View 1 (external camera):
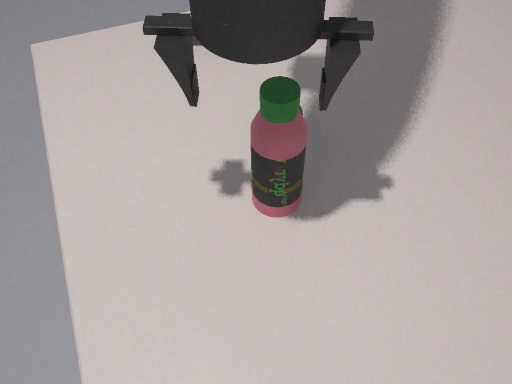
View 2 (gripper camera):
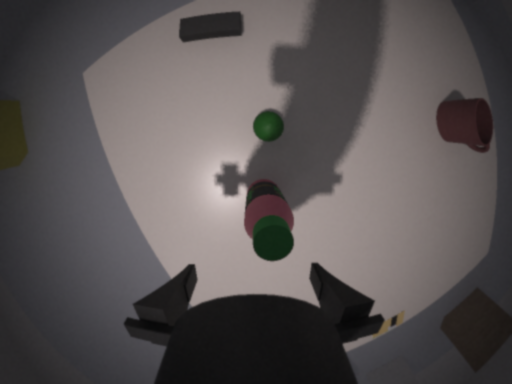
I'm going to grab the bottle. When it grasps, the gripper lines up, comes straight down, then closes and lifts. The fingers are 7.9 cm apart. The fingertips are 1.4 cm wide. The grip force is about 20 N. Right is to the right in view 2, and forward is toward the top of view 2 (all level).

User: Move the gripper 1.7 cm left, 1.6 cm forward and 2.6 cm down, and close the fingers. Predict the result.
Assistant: A finger hits the bottle on the way in.
